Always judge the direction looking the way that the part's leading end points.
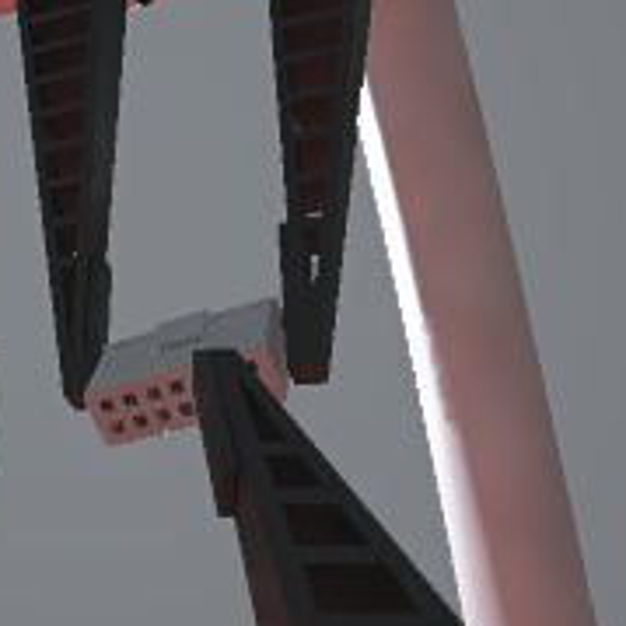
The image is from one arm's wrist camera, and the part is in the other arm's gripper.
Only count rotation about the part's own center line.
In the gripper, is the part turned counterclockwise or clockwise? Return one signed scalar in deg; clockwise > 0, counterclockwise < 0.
9
